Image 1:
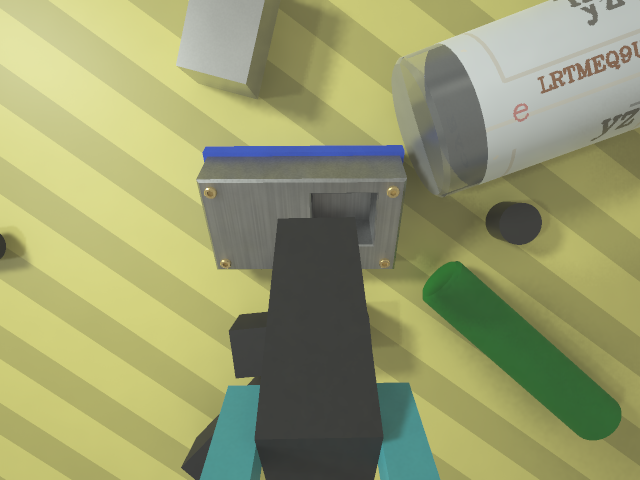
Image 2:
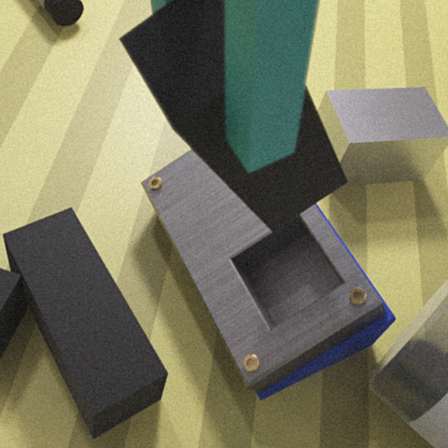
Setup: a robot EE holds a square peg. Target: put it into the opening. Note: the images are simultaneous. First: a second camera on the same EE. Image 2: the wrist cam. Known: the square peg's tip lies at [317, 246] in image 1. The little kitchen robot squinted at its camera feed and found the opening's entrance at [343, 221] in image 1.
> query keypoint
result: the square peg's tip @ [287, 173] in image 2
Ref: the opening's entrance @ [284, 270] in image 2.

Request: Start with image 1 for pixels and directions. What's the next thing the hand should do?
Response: Swing the square peg's rear end 3 deg toward the viewer, pivoting on its leading end. Move the square peg 10.5 mm to the right and 17.5 mm away from the viewer. Then slide it straight in.
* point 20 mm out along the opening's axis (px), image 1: [345, 249]
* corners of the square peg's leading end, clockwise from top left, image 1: [277, 218], [355, 217], [351, 271], [283, 272]
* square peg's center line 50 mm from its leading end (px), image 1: [318, 380]
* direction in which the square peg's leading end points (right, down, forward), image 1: [-0.01, -0.66, 0.75]
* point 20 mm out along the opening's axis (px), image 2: [270, 253]
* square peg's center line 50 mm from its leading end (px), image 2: [232, 91]
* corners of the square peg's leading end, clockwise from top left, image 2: [230, 165], [300, 118], [348, 182], [272, 232]
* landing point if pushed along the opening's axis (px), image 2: [310, 217]
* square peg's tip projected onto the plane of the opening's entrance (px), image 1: [318, 188]
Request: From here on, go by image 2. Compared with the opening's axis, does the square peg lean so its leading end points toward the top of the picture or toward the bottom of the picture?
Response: up
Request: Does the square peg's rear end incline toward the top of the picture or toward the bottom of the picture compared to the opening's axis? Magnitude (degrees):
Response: down, 2 deg
